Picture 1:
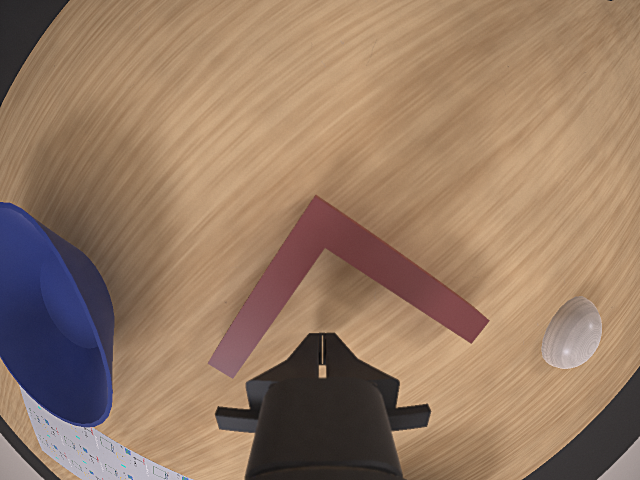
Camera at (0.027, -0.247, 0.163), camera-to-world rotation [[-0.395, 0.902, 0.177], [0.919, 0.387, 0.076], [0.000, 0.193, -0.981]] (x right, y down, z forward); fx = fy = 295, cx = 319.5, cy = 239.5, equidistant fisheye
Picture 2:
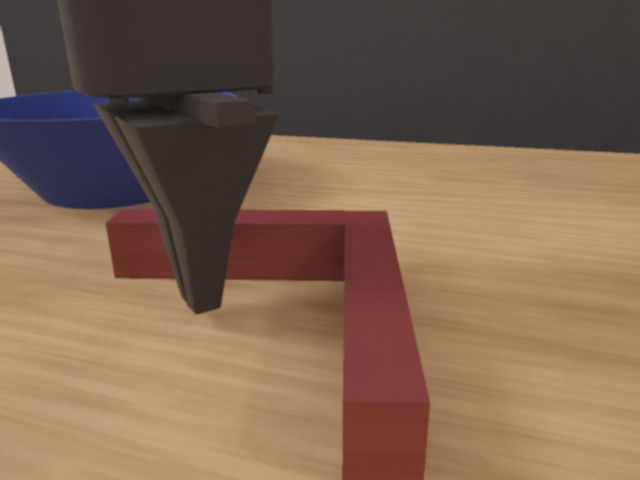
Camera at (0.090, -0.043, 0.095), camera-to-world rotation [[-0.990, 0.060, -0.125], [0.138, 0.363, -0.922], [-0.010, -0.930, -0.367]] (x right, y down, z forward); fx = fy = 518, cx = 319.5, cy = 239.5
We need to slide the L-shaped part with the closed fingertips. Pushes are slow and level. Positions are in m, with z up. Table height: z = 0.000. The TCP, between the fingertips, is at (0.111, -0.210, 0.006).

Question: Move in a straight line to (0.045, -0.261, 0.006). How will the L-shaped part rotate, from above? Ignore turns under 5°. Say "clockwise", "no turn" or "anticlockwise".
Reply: clockwise
